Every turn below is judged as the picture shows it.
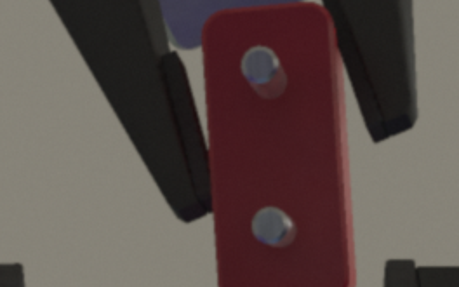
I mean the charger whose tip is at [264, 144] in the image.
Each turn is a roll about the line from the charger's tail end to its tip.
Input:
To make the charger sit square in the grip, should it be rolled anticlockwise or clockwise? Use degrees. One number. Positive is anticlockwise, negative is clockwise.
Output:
18
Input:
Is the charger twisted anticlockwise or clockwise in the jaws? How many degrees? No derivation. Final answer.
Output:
clockwise, 18°
